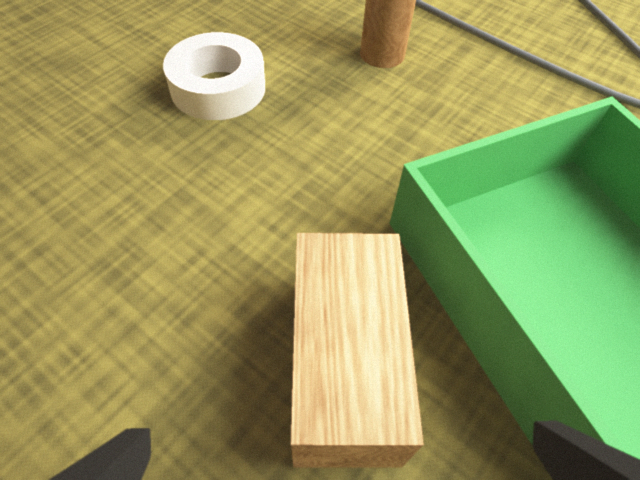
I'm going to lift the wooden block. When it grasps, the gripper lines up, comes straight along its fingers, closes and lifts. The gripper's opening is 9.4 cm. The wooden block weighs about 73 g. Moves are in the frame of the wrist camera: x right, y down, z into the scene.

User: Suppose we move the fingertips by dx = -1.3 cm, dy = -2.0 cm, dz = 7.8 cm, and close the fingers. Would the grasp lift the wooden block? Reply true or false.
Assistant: true

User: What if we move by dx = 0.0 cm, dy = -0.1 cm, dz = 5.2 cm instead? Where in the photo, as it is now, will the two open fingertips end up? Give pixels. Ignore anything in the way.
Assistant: (202, 378) and (469, 374)

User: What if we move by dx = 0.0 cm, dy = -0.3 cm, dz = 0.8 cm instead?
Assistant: (161, 415) and (520, 409)
